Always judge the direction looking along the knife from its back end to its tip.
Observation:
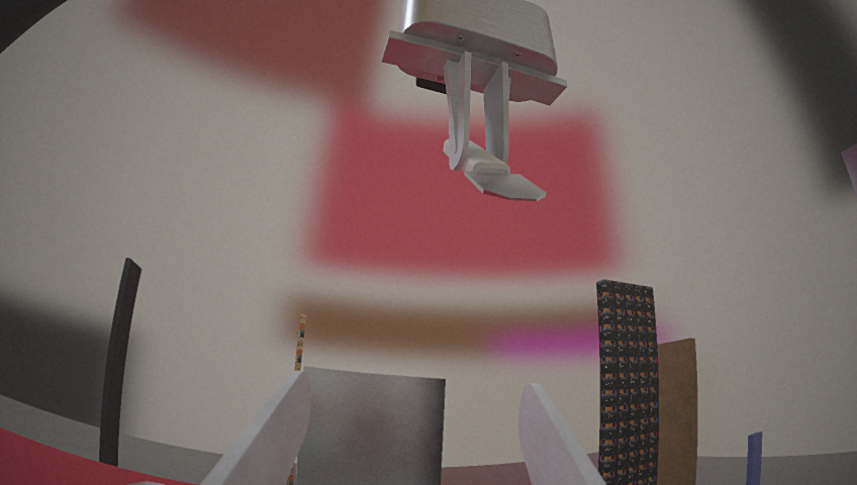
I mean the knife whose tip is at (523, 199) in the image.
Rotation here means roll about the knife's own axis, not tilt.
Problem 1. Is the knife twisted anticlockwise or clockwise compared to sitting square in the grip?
Clockwise
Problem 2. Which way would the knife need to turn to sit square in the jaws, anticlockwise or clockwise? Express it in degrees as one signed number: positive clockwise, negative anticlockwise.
-8
